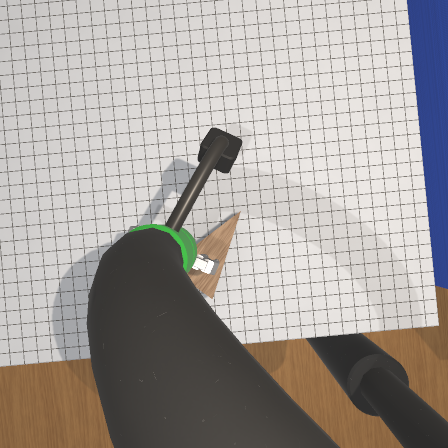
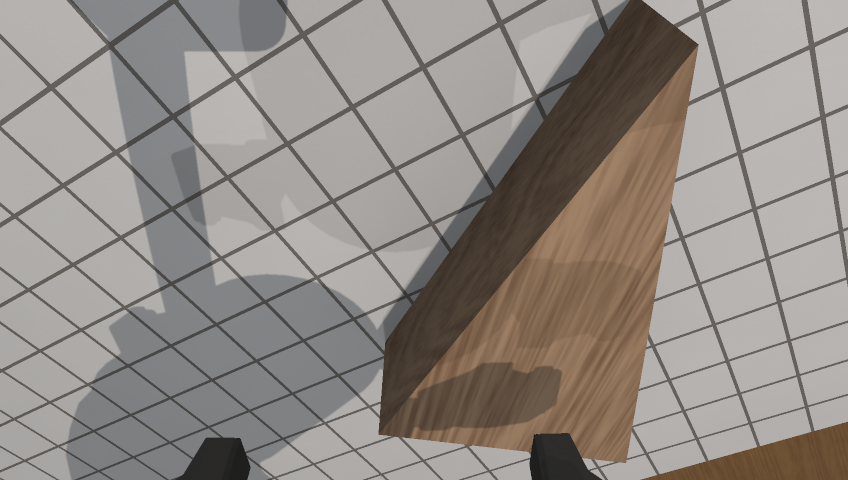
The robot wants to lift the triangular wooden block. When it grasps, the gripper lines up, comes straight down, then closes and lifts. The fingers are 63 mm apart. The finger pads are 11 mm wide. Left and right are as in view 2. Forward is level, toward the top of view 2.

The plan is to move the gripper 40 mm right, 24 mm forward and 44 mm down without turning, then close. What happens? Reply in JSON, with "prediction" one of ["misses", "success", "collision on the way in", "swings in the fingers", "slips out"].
{"prediction": "success"}
